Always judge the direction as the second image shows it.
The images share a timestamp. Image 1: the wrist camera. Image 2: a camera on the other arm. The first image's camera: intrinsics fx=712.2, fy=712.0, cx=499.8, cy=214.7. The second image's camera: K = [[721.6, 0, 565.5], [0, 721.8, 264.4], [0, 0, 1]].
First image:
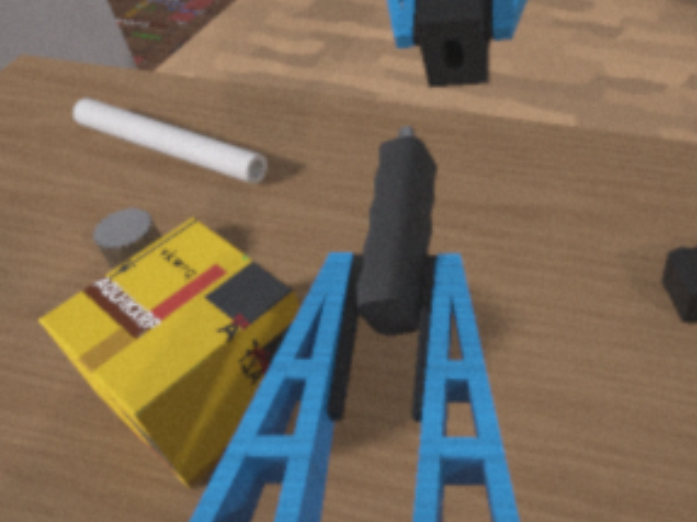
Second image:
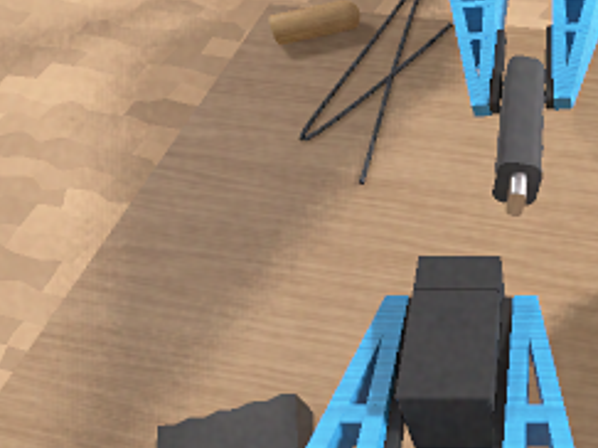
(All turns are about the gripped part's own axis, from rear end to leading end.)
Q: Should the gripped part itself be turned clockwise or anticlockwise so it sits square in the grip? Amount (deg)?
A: anticlockwise, 19°
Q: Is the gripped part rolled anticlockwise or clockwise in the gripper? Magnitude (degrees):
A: clockwise, 19°
